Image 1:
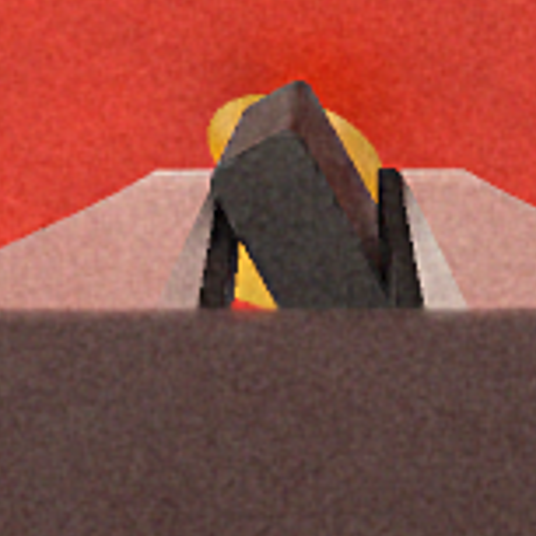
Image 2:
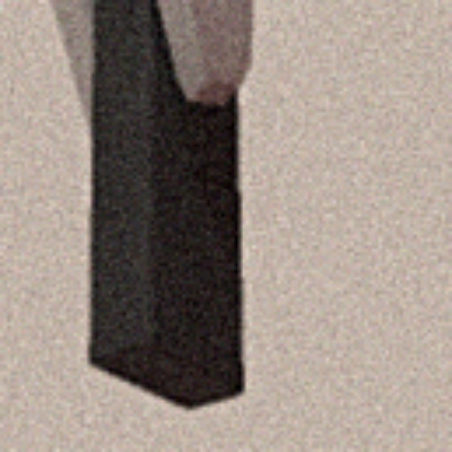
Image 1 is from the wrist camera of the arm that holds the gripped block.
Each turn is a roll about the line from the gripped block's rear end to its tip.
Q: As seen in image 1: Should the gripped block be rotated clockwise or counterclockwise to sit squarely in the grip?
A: clockwise

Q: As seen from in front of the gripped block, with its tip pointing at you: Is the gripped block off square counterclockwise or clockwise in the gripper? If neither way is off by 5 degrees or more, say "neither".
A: clockwise

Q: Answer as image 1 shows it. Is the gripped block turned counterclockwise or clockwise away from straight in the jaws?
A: counterclockwise
